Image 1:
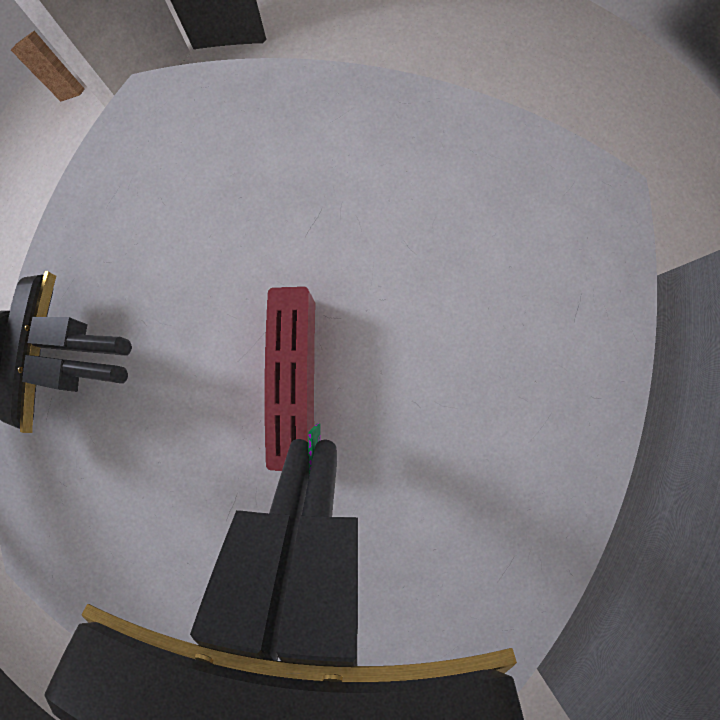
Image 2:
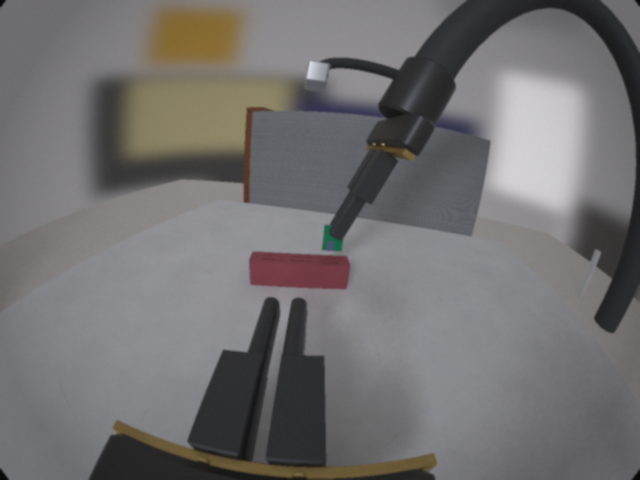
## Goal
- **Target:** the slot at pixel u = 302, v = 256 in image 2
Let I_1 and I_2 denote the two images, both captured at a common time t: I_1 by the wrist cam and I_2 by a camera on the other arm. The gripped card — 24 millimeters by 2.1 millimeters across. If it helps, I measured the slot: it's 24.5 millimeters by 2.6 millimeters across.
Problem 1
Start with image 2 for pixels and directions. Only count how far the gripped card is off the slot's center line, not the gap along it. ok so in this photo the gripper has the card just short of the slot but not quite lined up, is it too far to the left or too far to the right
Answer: too far to the right
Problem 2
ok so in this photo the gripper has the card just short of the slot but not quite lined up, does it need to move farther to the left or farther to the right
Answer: farther to the left
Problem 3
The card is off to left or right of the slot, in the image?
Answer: Right
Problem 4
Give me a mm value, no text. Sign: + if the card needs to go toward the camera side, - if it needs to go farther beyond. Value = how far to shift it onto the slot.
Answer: 18.4
